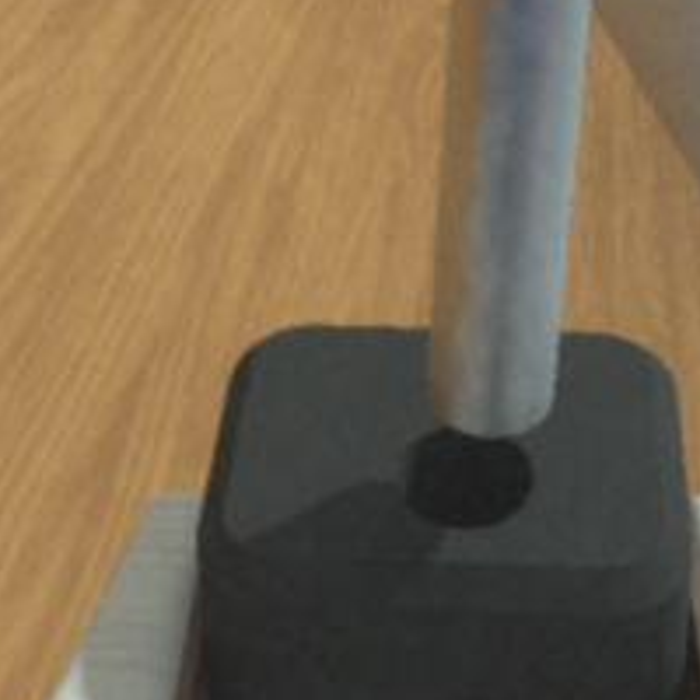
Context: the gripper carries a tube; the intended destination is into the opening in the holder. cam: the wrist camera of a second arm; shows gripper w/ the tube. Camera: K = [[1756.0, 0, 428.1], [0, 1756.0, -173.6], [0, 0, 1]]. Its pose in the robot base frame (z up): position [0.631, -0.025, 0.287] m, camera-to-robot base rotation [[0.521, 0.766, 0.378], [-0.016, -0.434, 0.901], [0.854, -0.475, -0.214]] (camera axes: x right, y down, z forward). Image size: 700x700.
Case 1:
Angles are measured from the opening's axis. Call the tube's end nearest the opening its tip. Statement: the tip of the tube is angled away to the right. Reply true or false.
false
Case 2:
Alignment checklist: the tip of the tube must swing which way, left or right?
right
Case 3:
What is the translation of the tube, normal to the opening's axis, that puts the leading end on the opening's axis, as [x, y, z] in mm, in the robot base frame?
[-0.9, -0.4, -1.5]
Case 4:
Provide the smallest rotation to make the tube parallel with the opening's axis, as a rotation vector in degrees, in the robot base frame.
[1, -3, 1]
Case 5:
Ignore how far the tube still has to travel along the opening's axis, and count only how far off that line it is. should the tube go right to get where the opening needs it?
no
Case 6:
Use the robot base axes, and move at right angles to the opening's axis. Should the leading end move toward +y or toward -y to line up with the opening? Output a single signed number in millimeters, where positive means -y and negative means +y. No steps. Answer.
0
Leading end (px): (489, 390)
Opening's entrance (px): (465, 475)
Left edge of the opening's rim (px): (397, 474)
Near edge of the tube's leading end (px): (490, 436)
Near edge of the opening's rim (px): (465, 529)
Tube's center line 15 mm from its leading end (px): (502, 219)
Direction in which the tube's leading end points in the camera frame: [-0.04, 0.91, 0.42]
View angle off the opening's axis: 44°
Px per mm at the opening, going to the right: 13.7
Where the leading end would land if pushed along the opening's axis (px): (489, 470)
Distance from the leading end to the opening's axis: 2 mm
